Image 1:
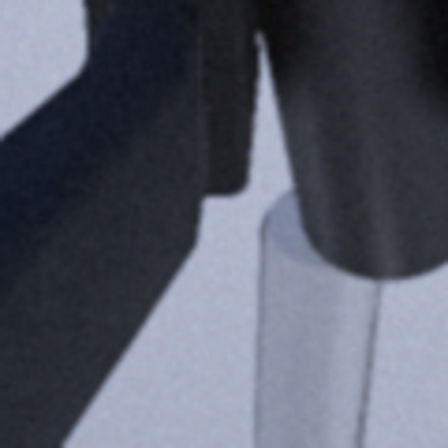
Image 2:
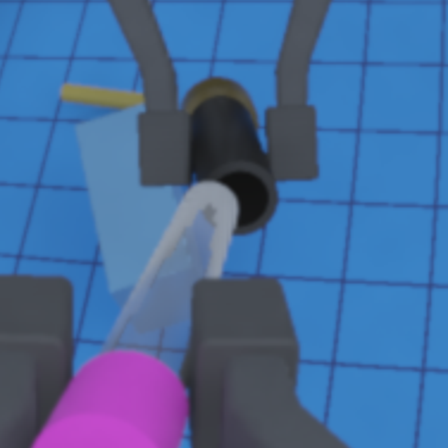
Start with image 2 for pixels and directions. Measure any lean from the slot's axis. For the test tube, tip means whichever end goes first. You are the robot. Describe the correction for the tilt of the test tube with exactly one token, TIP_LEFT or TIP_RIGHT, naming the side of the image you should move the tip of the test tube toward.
TIP_LEFT
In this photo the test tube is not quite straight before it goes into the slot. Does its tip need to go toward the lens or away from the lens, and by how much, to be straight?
Toward the lens, 9°
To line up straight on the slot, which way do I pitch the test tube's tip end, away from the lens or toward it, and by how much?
Toward the lens, 9°
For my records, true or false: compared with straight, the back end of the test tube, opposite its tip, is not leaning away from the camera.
True
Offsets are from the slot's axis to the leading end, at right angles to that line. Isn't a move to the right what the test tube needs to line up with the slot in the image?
Yes
